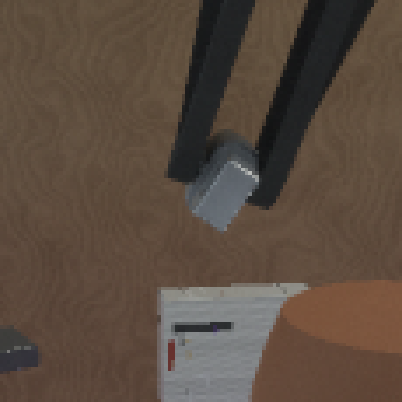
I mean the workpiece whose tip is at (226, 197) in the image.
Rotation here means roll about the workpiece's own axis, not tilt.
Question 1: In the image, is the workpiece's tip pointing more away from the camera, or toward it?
Toward
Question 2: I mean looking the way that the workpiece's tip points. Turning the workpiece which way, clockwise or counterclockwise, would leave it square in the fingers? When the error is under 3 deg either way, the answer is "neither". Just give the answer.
Clockwise
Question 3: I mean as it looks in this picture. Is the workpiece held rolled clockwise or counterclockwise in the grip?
Clockwise
